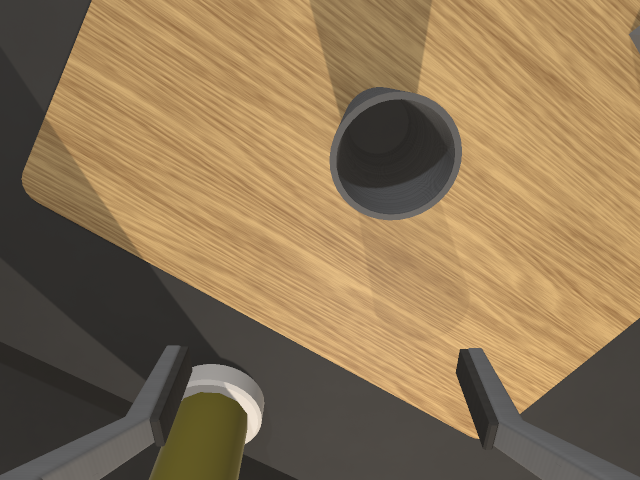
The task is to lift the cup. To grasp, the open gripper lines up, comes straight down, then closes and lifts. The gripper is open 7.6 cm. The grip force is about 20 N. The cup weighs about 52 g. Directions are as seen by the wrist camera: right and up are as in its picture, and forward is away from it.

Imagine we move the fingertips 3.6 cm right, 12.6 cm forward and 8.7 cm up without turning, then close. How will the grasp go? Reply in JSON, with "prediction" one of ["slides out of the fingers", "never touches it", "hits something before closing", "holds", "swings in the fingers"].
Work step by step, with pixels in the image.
Open fingertips: (317, 146) and (452, 146)
Their height above the table: 5.9 cm
Way in: clear.
The fingers overlap it by 2.8 cm from their tips.
Width at the pads: 6.5 cm
Once gripped, the pads press on it about 5° from head-on.
Weight: about 52 g
Center of mass: (385, 138), 0.1 cm horizontally from the middle of where it's gripped
The pads can hold that.
Answer: {"prediction": "holds"}
